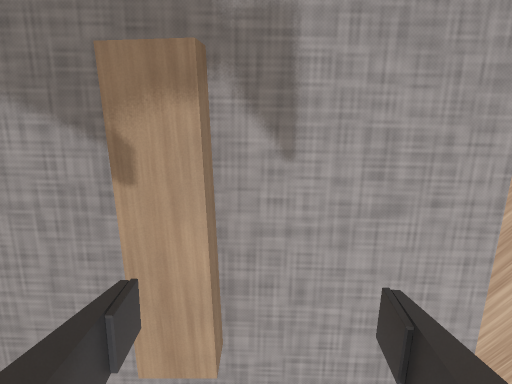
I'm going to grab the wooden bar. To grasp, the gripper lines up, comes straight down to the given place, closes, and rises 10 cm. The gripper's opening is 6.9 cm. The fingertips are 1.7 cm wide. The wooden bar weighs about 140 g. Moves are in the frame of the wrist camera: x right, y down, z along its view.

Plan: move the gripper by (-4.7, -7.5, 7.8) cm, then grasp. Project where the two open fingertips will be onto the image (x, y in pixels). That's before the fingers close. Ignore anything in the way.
(95, 107) and (231, 111)

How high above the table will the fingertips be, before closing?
0.9 cm

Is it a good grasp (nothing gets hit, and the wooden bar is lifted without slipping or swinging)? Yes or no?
Yes

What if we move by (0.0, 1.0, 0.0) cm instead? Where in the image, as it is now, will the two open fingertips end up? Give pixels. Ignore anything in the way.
(140, 338) and (378, 347)

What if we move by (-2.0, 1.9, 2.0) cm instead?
(99, 339) and (299, 347)

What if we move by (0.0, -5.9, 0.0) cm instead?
(140, 101) and (378, 107)

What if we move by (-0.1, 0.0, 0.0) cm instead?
(137, 303) and (375, 312)

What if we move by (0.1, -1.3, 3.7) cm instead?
(173, 241) and (349, 247)

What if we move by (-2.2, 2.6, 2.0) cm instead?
(92, 360) and (293, 368)
